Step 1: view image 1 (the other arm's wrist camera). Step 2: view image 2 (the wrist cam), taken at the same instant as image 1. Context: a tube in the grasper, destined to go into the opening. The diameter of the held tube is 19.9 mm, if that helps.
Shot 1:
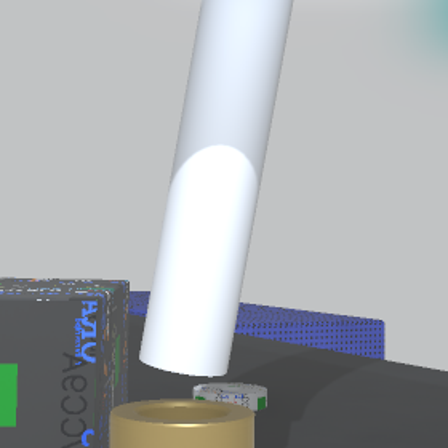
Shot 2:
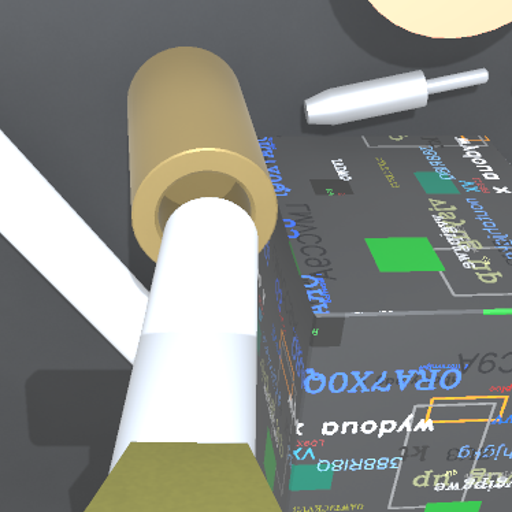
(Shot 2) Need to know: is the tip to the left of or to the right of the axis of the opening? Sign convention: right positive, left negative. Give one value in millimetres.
0.2
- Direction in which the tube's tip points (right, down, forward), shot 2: [0.07, -0.54, 0.84]
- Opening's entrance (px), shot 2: (205, 216)
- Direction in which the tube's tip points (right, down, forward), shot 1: [-0.18, 0.98, 0.04]
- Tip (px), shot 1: (183, 364)
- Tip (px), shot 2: (210, 241)
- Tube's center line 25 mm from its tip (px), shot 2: (203, 303)
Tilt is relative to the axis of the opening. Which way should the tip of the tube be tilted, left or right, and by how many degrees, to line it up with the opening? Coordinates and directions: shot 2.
Left, 8 degrees
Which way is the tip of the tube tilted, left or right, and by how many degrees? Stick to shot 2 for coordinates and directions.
Right, 8 degrees
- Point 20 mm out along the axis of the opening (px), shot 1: (184, 321)
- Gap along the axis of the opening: 10.3 mm
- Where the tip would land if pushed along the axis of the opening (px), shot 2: (205, 216)
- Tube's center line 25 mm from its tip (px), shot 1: (202, 254)
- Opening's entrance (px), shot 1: (182, 410)
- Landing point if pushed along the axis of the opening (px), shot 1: (182, 410)
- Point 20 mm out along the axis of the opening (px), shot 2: (214, 266)
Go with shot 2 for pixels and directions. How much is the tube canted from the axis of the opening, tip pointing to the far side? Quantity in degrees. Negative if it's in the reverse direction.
6
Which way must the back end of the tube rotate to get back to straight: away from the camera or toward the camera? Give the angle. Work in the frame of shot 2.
Away from the camera, 6°
